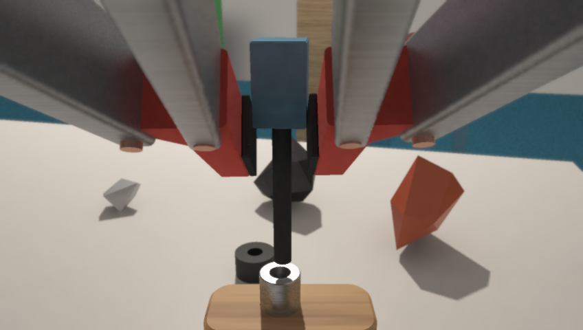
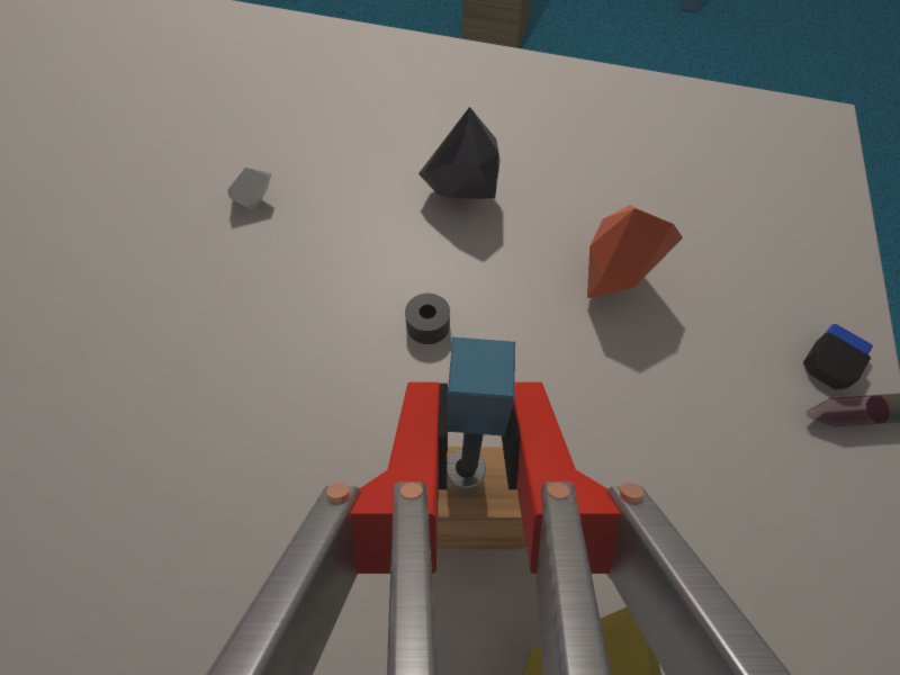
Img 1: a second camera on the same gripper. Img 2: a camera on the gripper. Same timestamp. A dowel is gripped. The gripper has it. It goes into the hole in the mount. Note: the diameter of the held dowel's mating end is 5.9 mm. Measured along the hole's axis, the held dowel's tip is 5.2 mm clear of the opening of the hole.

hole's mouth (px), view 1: (279, 272)
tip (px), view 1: (282, 260)
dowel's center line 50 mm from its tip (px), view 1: (281, 114)
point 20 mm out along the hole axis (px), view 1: (279, 219)
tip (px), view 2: (469, 464)
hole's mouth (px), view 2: (465, 467)
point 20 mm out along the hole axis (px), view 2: (468, 447)
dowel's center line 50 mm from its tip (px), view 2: (477, 404)
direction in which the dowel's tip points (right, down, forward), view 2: [-0.01, 0.52, 0.85]
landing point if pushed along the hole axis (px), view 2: (468, 469)
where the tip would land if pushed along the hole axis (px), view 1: (282, 273)
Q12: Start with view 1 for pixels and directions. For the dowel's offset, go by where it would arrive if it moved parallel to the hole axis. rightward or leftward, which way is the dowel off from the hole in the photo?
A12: rightward
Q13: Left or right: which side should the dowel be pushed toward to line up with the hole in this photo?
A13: left
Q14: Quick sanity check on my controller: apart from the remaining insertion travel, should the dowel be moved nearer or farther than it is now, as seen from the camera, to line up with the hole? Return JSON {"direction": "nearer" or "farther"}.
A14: {"direction": "farther"}
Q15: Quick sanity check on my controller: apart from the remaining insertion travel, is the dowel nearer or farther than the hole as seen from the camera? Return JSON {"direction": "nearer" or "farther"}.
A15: {"direction": "nearer"}
